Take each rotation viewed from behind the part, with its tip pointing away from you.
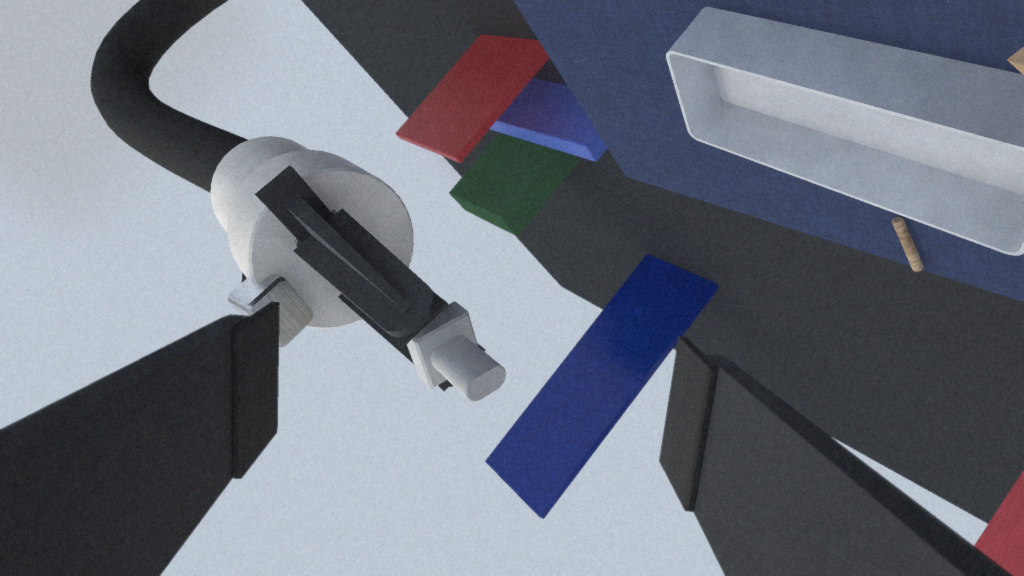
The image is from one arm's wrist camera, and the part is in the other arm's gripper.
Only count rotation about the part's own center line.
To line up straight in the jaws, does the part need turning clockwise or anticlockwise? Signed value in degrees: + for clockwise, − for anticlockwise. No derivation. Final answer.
18

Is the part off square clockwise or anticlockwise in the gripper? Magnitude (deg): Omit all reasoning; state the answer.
Anticlockwise, 18°

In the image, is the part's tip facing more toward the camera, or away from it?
Toward
